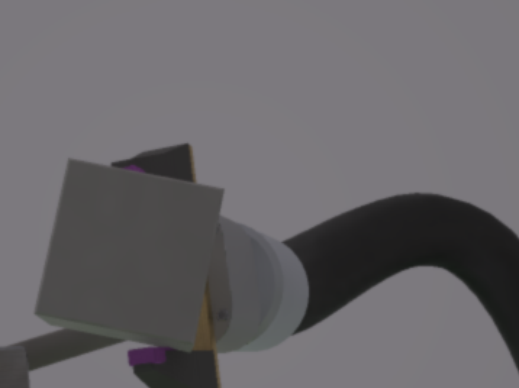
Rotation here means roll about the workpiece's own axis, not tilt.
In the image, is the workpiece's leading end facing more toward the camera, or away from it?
toward
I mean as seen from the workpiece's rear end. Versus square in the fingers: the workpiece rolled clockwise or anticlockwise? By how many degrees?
anticlockwise, 18 degrees
